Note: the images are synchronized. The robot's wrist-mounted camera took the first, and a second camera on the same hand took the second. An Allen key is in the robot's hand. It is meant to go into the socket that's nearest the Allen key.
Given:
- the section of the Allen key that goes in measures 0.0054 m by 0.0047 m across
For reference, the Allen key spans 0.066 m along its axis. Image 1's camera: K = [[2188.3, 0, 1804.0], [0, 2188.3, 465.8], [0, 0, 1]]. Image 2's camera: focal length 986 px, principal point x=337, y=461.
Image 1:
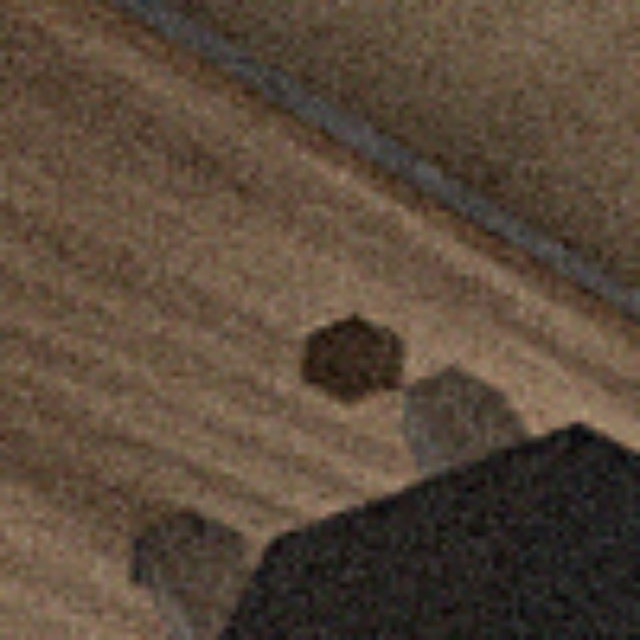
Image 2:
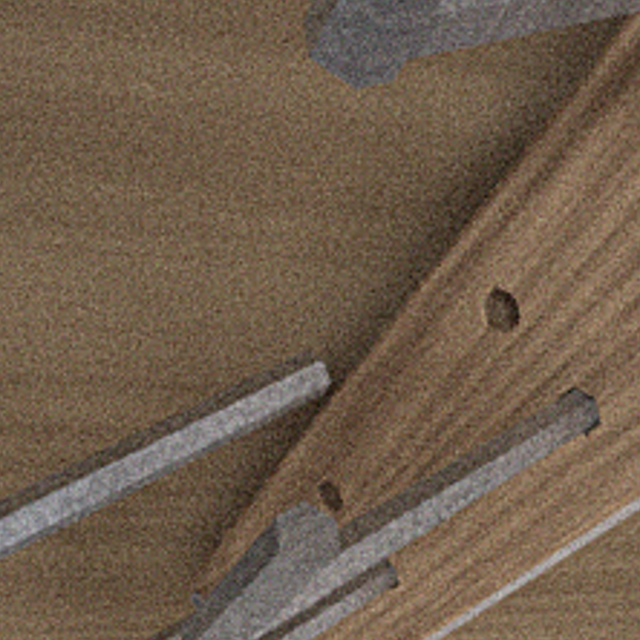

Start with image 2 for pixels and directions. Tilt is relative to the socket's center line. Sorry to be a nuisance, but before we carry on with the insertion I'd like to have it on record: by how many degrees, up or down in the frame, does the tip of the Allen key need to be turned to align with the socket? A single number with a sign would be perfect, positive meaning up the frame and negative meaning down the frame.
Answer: -2°

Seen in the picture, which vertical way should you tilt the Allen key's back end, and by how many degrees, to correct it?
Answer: Up, 2°

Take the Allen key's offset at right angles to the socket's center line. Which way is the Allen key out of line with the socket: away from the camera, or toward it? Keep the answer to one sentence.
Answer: It is out of line away from the camera.

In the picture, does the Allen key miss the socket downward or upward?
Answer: It misses upward in the picture.

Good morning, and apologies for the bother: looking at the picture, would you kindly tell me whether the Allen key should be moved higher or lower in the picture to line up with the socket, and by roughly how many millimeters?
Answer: Lower, by 2.6 mm

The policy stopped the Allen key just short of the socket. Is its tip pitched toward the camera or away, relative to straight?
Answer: Its tip is pitched toward the camera.
